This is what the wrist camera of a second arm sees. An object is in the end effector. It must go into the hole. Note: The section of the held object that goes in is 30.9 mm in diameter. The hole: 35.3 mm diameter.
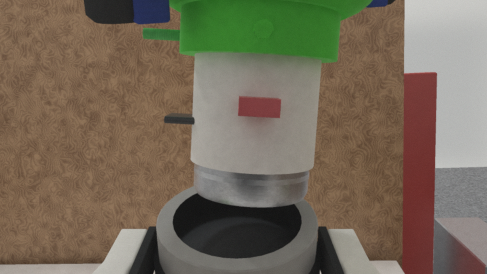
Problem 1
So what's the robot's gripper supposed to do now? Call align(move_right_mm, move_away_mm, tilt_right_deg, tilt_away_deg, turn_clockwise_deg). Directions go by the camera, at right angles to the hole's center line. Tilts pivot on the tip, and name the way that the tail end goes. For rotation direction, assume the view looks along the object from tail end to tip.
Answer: align(-3.5, -2.0, -3, -16, 0)
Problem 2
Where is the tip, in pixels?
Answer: (250, 191)
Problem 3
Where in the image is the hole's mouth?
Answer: (237, 216)
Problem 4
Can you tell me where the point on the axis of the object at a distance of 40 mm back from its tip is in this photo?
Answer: (258, 42)
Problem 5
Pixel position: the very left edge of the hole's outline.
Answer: (173, 216)
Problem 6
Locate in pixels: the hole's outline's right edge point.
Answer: (301, 216)
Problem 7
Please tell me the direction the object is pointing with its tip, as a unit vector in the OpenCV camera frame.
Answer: [-0.05, 0.99, 0.13]
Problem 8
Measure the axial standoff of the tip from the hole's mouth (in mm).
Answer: 7 mm
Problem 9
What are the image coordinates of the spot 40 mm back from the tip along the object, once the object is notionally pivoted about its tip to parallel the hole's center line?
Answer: (251, 44)
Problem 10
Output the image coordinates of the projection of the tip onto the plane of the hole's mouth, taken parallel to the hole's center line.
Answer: (249, 212)
